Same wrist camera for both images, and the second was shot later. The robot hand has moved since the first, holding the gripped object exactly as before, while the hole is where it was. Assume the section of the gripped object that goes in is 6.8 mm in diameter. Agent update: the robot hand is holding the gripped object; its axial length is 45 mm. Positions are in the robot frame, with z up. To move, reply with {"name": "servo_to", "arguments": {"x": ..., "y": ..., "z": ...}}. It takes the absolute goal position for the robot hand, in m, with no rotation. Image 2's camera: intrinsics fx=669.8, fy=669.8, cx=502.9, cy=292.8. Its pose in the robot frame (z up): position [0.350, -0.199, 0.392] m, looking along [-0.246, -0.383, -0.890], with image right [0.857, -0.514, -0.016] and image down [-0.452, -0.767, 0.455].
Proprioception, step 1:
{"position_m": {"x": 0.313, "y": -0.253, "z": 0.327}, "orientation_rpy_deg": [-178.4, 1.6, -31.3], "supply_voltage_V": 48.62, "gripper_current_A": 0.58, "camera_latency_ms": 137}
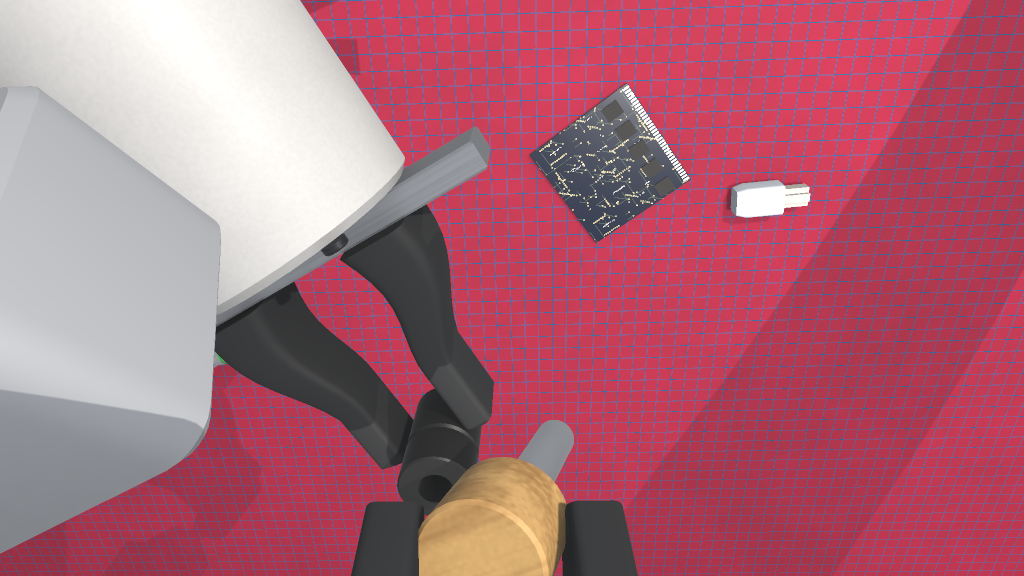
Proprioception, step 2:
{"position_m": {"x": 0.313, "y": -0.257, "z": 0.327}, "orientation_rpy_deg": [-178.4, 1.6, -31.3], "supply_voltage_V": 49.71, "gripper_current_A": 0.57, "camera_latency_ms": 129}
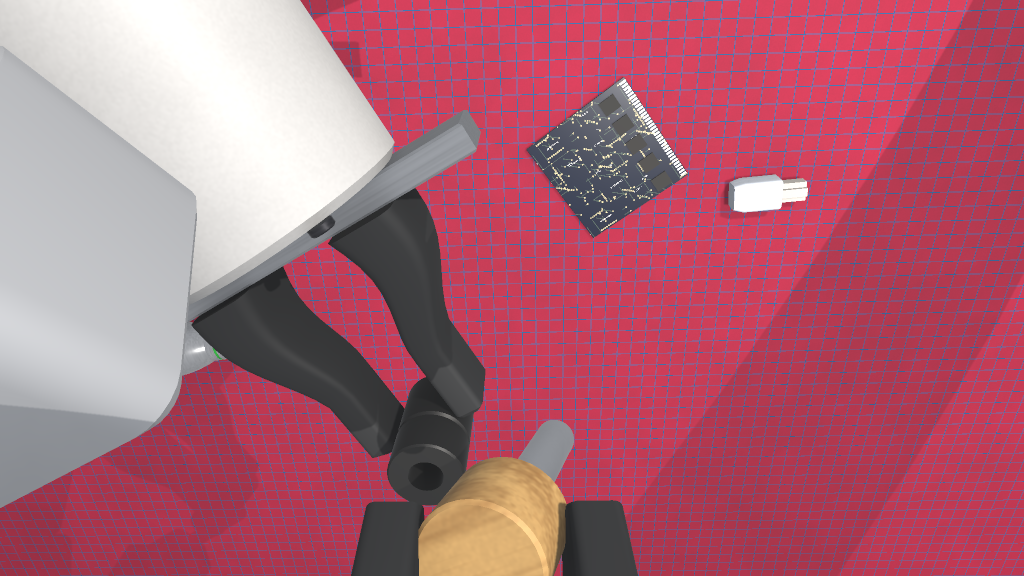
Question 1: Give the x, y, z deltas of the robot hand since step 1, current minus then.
{"x": 0.000, "y": -0.004, "z": 0.000}
